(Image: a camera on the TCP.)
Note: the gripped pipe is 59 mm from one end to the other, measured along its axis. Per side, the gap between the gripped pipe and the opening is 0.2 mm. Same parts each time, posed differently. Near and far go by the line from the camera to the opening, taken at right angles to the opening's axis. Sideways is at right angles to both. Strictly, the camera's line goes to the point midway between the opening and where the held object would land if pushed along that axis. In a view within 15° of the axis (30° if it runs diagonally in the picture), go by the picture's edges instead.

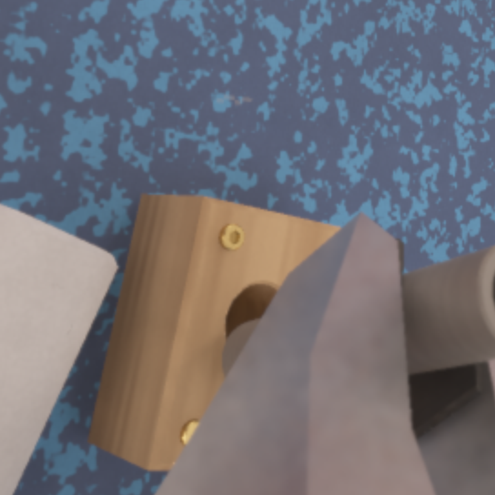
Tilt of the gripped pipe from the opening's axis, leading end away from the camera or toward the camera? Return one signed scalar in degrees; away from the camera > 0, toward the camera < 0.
+10

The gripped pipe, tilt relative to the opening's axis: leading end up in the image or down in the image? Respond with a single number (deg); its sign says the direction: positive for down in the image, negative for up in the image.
+13

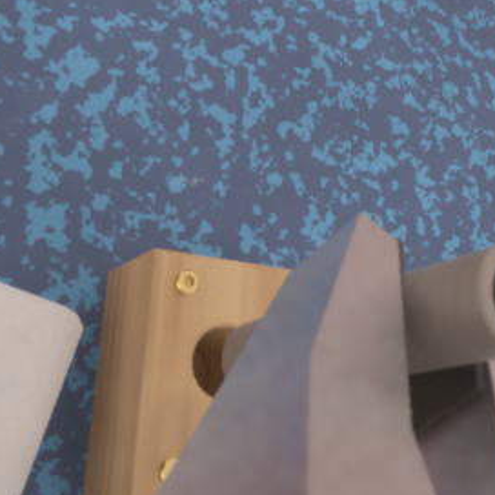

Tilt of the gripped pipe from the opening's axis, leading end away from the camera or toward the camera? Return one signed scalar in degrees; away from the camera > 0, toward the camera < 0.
+2

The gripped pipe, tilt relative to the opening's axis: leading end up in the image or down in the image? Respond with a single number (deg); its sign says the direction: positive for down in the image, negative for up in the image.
-1

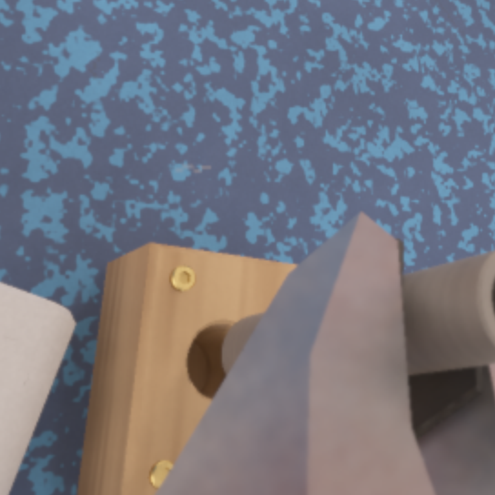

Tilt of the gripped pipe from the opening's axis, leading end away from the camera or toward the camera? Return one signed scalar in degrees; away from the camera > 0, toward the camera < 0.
0

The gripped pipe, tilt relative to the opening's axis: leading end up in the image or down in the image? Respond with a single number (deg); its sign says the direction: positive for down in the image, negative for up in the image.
0

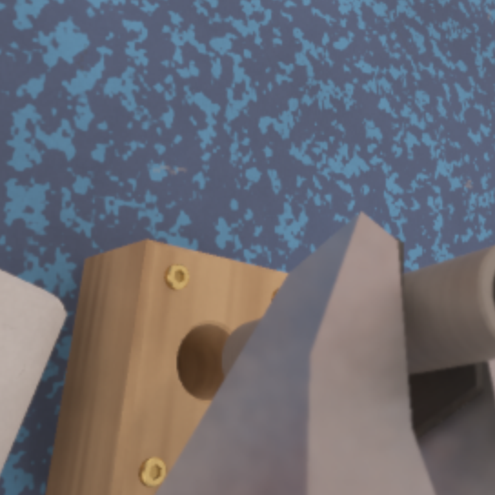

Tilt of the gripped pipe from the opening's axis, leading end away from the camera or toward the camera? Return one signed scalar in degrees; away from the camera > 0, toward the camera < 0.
+10

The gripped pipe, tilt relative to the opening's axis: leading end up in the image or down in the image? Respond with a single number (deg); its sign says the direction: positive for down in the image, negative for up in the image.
+3

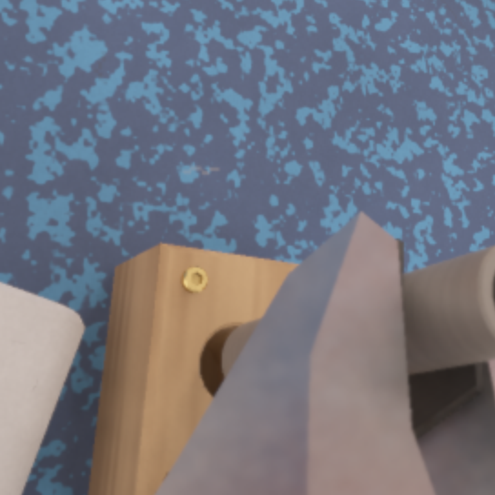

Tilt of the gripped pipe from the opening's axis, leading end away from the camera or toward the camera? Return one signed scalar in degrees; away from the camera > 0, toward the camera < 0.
0

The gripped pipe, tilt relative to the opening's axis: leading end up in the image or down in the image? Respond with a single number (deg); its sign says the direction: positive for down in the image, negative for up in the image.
0

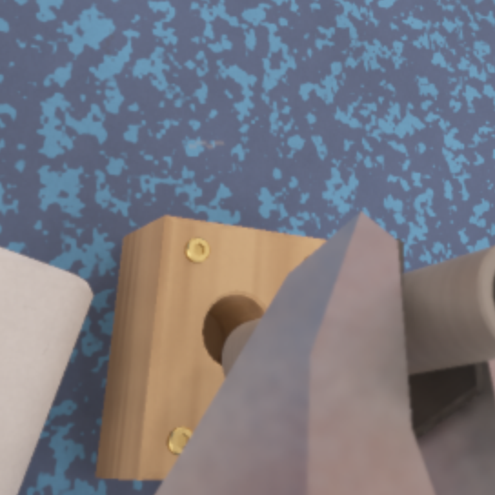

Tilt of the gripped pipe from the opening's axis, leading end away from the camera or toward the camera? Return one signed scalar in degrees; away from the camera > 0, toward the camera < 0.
-2

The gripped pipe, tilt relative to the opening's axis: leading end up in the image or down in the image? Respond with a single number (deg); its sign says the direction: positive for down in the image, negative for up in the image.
+2

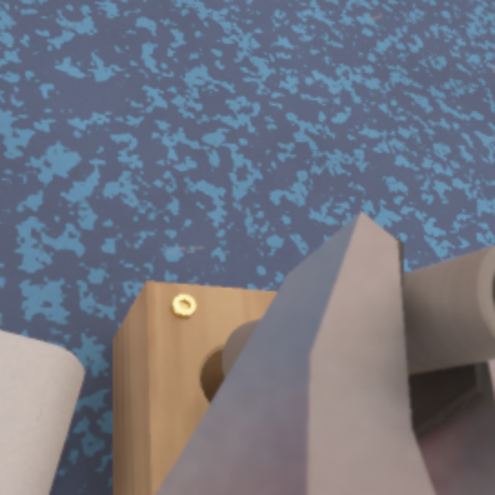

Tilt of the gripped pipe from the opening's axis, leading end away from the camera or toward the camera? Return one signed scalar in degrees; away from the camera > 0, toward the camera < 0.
+12

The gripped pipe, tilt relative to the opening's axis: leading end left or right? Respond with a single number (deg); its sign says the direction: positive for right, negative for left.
-18

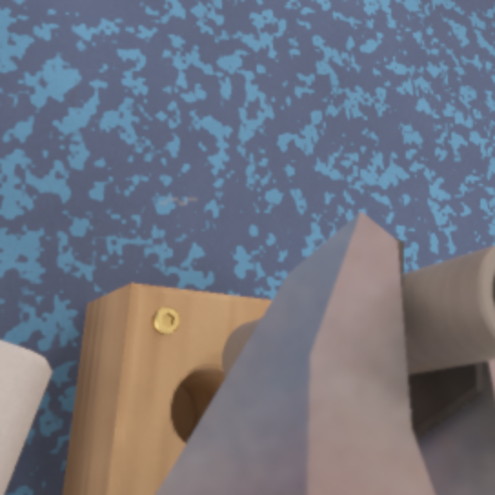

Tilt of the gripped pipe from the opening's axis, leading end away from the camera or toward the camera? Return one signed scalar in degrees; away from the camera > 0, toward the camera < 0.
0

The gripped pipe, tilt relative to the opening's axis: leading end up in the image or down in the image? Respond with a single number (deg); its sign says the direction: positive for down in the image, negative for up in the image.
0
